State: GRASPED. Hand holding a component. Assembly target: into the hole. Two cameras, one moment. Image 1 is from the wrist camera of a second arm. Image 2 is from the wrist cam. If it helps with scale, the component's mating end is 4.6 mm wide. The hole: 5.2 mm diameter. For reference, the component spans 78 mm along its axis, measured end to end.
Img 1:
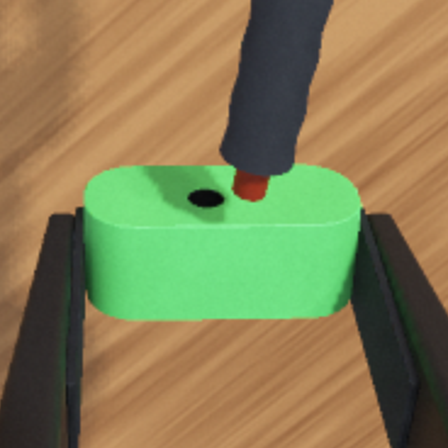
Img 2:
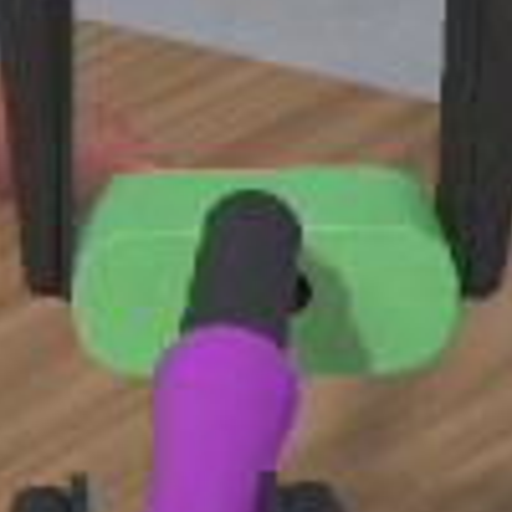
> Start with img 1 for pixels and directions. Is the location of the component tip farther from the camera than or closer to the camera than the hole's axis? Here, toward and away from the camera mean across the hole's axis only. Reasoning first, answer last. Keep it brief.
Img 1: tip at (248, 192), hole at (206, 198)
Img 2: tip at (255, 213), hole at (286, 292)
Let g be the gap along the axis, d the offset away from img 1's camera, and s the offset to the right in img 1
s ≈ 5.8 mm
In img 1 it looks 1.0 mm out along the axis: 0.86 g + 0.51 d - 0.01 s = 1.0
In img 2 it looks -8.3 mm out along the axis: 0.45 g + 0.85 d - 0.28 s = -8.3
Solving: g = 8.6 mm, d = -12.4 mm
Final answer: Closer

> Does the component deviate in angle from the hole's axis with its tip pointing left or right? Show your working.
Tip at (248, 192)
20 mm back along its center line: (279, 54)
If it were straight, that would be at (256, 51)
The difference has a component of 22.9 px right
At about 8.24 px/mm, that's 22.9 / 8.24 = 2.8 mm
Its tail end leans asin(2.8 / 20) = 8° that way, so its tip points left
Final answer: Left

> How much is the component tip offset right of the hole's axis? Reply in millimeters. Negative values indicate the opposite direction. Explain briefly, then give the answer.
Tip at (248, 192), hole at (206, 198)
Gap along the axis ≈ 8.8 mm
Pushed straight in, it lands at (245, 249)
Its miss has a component of 41.3 px right
Scale that way ≈ 7.16 px/mm
Offset = 41.3 / 7.16 = 5.8 mm
Final answer: 5.8
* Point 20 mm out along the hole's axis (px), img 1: (210, 73)
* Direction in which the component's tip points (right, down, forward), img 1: [-0.13, 0.89, 0.43]
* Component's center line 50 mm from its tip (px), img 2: (211, 460)
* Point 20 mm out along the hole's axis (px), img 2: (303, 384)
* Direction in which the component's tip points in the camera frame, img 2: [0.19, -0.38, 0.90]
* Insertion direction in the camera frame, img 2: [0.05, -0.41, 0.91]
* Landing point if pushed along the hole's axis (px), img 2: (250, 178)

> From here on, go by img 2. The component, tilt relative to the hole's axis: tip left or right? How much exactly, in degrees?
Right, 7°

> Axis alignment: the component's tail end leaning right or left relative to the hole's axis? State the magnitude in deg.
Left, 7°
